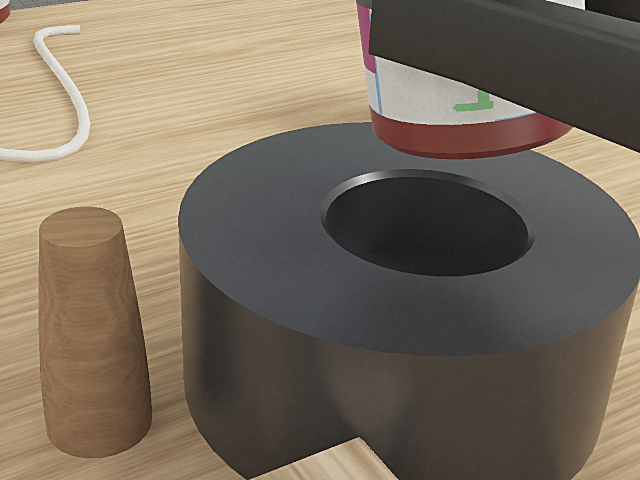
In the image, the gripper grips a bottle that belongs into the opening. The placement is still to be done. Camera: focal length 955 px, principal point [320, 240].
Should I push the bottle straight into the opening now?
Not yet. Tilt the bottle's upper end 12° right and 4° to the near side, pivoting on its lower end. Shift the bottle 8.1 mm left and 2.3 mm to the far side. Then slide it straight in.
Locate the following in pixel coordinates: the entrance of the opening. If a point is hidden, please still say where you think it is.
[427, 217]
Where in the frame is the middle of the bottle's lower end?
[478, 124]
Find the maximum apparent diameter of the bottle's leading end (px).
194 px
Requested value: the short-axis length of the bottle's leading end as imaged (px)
62 px
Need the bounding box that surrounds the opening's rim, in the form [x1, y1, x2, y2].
[326, 172, 528, 272]
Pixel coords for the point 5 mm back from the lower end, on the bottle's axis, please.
[476, 100]
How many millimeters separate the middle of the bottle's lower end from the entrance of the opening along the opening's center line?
24.5 mm
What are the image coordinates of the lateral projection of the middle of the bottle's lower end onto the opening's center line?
[439, 115]
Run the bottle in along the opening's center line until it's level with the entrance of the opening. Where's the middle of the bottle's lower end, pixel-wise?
[463, 227]
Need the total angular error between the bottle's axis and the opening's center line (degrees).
12°
